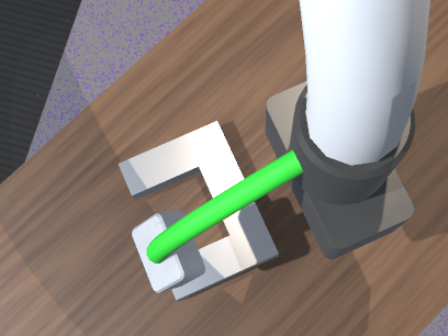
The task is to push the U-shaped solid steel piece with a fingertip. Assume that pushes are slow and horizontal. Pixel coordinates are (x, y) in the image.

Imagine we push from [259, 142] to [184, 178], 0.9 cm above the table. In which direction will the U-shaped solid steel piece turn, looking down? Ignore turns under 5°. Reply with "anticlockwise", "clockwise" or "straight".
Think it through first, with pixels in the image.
In the image, it goes mostly left.
The center of mass is at [206, 206].
The push's line passes above the center of mass.
Pushing left, above the center of mass, turns it counterclockwise.
Answer: anticlockwise
